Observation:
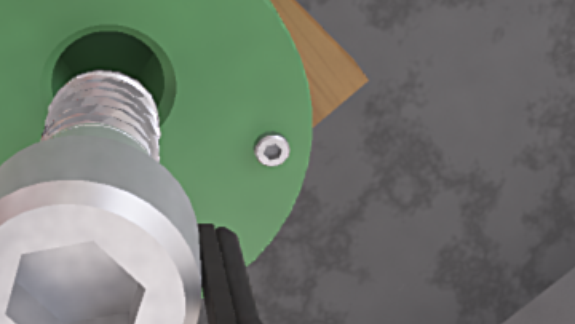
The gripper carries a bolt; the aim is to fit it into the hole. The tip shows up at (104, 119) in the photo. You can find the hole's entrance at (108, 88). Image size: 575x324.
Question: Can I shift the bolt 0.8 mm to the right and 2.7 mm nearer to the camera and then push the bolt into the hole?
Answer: Not yet. Swing the bolt's back end 5° to the right, pivoting on its tip. Then make that move, and push it straight in.
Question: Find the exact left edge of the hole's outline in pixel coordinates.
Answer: (50, 89)
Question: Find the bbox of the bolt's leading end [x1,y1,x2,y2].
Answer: [53, 72, 155, 165]
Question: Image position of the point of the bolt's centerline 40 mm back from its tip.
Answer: (80, 263)
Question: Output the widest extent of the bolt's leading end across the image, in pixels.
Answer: 103 px
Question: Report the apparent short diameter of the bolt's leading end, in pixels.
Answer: 92 px
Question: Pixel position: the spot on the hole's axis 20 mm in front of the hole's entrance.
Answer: (110, 143)
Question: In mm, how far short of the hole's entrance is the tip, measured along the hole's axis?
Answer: 6.9 mm
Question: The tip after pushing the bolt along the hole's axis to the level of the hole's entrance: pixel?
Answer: (104, 101)
